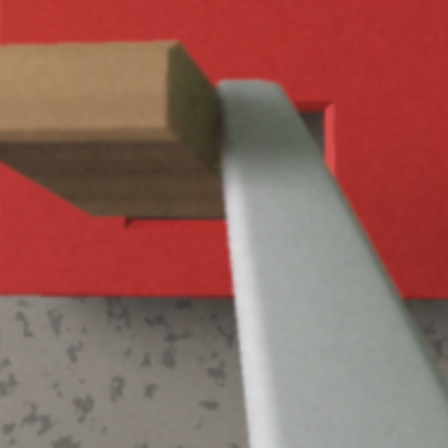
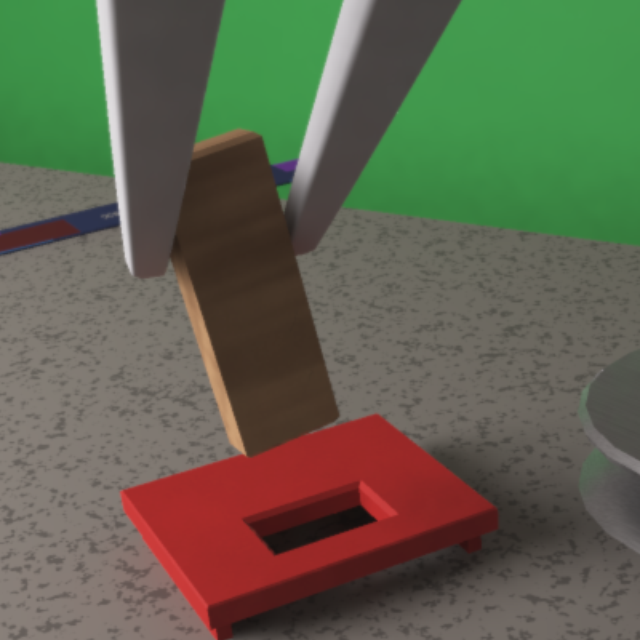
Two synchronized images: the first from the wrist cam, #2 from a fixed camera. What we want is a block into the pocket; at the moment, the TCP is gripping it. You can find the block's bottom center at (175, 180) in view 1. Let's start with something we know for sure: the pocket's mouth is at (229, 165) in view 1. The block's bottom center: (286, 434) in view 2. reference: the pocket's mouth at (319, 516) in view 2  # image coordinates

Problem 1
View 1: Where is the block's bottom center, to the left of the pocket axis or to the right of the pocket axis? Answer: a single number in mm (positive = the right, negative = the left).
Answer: -6
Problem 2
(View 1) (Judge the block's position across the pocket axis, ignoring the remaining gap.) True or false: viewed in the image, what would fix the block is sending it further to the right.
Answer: True
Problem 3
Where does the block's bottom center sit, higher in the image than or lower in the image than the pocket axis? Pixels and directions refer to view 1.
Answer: Lower
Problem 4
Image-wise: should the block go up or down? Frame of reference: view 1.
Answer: Up
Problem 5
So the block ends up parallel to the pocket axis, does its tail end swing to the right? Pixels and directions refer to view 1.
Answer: Yes
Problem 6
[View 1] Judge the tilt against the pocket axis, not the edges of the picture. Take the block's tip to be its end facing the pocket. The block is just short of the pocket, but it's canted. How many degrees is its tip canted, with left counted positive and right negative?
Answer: -7°
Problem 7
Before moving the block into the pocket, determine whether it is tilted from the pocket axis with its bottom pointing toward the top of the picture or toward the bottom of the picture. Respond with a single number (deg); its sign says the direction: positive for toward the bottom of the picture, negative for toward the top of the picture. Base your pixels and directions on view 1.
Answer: +7
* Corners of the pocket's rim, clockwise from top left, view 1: (133, 109), (325, 109), (326, 221), (133, 220)
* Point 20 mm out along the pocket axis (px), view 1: (225, 159)
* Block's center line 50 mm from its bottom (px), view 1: (81, 100)
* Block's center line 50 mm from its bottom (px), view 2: (207, 173)
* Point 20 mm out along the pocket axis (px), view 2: (309, 426)
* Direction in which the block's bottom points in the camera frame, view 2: [0.24, 0.86, 0.44]
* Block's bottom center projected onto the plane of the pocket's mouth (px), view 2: (297, 530)
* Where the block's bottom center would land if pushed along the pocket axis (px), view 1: (184, 183)
